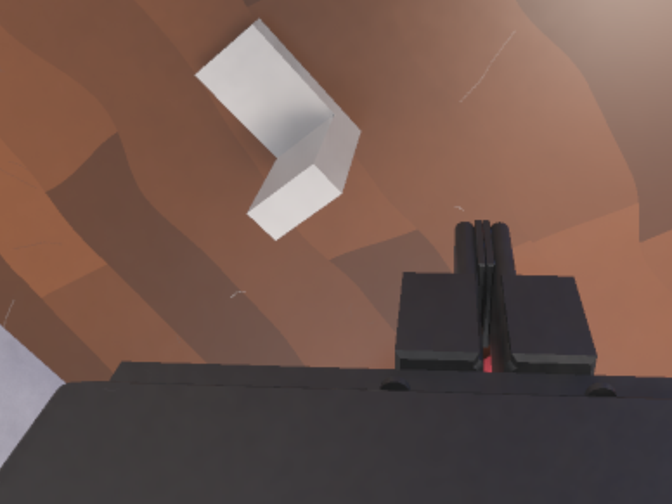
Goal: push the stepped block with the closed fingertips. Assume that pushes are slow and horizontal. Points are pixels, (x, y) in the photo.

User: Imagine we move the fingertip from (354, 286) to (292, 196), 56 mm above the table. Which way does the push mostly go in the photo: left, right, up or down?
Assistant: up

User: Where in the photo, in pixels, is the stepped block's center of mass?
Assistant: (294, 140)

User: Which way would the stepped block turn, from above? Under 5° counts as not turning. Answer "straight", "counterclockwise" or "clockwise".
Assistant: straight
